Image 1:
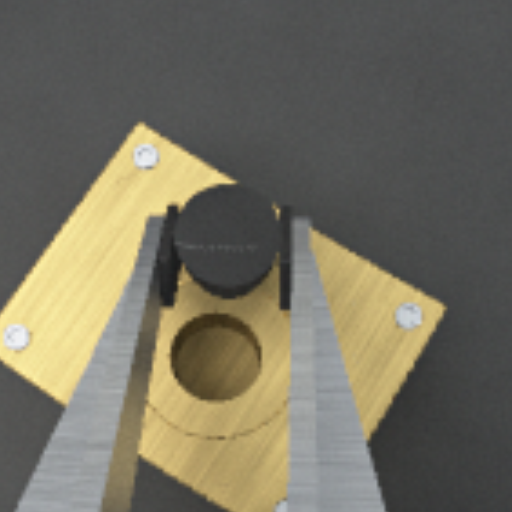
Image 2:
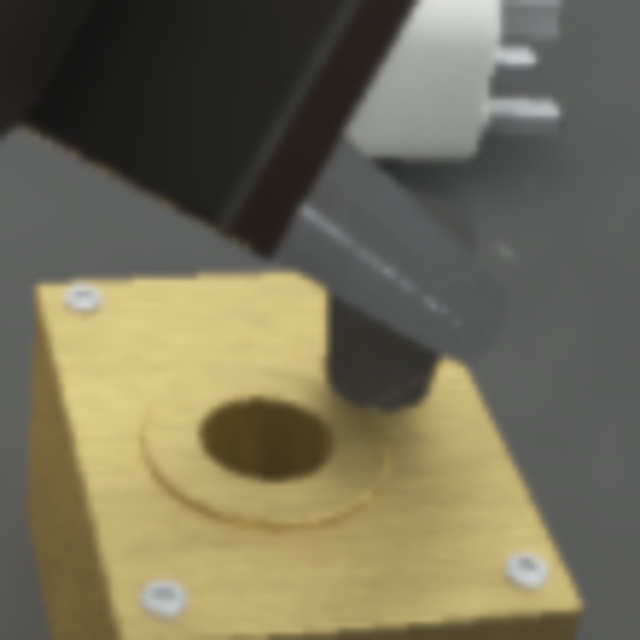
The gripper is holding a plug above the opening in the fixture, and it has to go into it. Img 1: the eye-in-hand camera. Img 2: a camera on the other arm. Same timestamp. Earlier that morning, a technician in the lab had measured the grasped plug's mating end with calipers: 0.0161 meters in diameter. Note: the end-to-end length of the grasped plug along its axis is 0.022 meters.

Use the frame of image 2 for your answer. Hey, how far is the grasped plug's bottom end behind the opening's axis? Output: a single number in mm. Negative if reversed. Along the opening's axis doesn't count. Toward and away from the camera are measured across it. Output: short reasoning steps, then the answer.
Lower end at (377, 379), opening at (266, 438)
Gap along the axis ≈ 2.5 mm
Pushed straight in, it lands at (374, 395)
Its miss has a component of 59.9 px away from the viewer
Scale that way ≈ 4.94 px/mm
Offset = 59.9 / 4.94 = 12.1 mm
=> 12.1
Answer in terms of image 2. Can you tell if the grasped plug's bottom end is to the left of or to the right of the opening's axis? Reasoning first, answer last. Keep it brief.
Lower end at (377, 379), opening at (266, 438)
Gap along the axis ≈ 2.5 mm
Pushed straight in, it lands at (374, 395)
Its miss has a component of 100.2 px to the right
Scale that way ≈ 8.15 px/mm
Offset = 100.2 / 8.15 = 12.3 mm
=> right
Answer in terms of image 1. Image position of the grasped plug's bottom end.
(228, 262)
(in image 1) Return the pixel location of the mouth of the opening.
(215, 357)
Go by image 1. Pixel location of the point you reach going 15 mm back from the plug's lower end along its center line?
(228, 244)
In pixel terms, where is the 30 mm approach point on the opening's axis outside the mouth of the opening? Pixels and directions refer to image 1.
(212, 340)
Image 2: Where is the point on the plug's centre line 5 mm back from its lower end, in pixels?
(383, 346)
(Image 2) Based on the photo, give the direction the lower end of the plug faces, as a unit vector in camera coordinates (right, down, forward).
[-0.04, 0.78, 0.62]
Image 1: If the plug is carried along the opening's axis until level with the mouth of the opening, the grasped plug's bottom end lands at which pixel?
(228, 265)
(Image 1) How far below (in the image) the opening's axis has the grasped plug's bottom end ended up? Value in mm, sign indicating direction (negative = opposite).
-17.2
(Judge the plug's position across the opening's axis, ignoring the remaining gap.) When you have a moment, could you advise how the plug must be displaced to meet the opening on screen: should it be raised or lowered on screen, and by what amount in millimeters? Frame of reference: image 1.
Lowered, 17.2 mm
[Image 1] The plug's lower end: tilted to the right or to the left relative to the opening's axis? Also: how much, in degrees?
0 deg
